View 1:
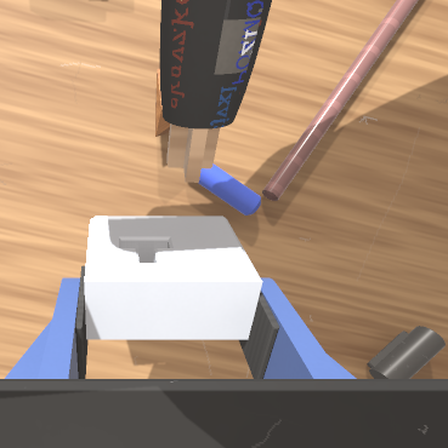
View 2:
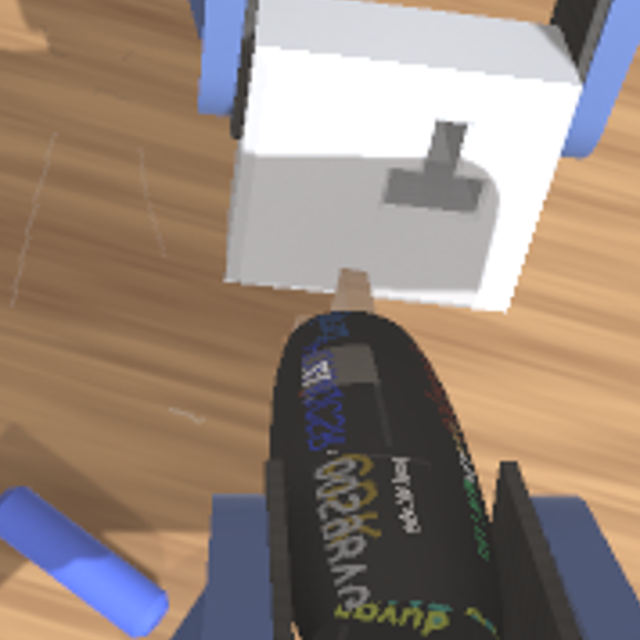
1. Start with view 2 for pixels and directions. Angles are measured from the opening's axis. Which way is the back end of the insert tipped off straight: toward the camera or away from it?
The back end is tipped toward the camera.
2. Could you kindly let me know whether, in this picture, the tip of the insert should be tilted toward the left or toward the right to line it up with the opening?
The tip should be tilted toward the right.
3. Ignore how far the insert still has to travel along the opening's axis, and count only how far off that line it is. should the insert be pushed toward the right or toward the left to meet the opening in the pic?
toward the right
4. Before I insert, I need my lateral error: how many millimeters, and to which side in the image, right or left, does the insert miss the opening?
12.0 mm, left
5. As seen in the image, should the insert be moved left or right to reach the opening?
Right
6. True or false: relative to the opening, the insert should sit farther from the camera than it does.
False
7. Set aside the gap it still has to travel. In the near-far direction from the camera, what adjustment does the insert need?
Move it nearer the camera.
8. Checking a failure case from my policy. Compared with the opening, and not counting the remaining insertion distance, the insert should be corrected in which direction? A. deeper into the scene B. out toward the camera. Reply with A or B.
B
